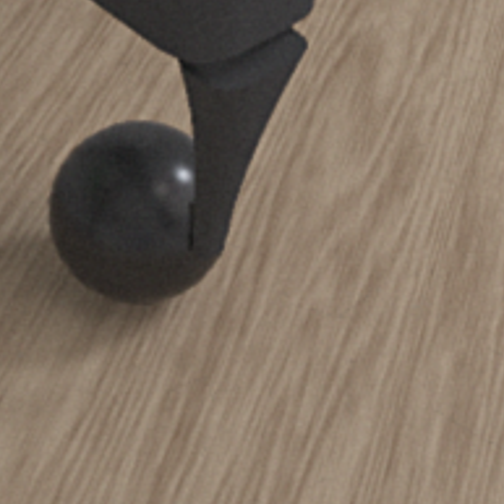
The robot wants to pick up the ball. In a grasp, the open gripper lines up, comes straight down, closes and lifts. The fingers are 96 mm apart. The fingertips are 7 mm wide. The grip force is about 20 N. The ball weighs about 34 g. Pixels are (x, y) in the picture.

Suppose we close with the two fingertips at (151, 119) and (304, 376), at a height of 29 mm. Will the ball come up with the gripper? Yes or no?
No
